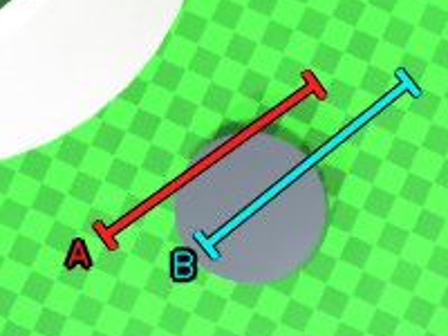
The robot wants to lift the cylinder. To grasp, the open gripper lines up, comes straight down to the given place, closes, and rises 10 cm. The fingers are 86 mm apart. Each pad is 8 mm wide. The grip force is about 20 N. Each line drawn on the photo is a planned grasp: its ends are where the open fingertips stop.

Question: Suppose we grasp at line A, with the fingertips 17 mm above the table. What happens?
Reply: It slips out as the fingers close.
